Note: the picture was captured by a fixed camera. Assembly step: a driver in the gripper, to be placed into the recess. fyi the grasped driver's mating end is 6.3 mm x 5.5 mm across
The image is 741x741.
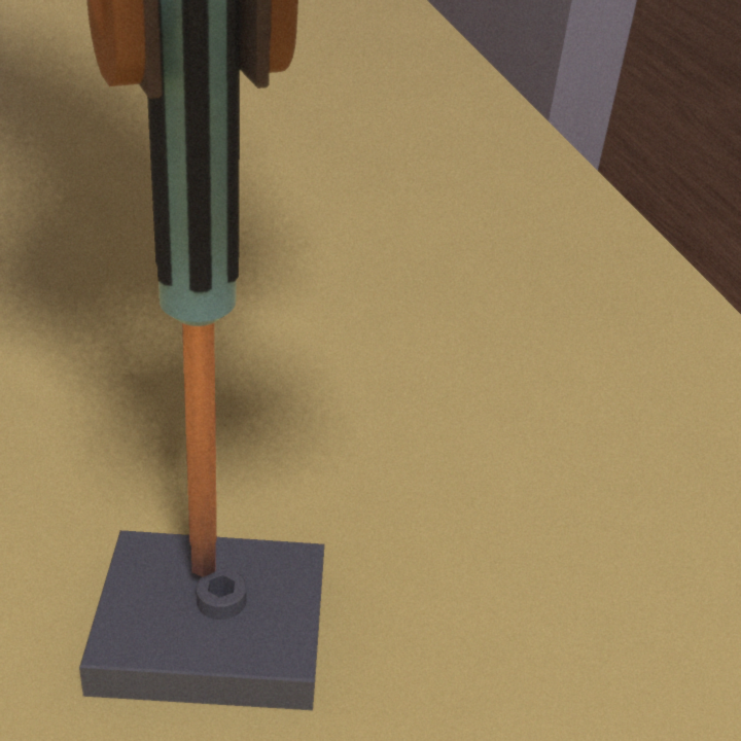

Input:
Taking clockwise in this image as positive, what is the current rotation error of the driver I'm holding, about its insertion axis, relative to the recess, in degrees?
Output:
-7°

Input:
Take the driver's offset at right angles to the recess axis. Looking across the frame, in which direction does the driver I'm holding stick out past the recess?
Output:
To the left.

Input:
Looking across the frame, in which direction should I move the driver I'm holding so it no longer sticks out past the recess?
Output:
To the right.

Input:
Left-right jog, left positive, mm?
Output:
-4.0 mm

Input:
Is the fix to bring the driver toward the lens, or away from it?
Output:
Toward the lens, 5.2 mm.

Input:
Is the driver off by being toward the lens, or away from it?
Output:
Away from the lens, 5.2 mm.
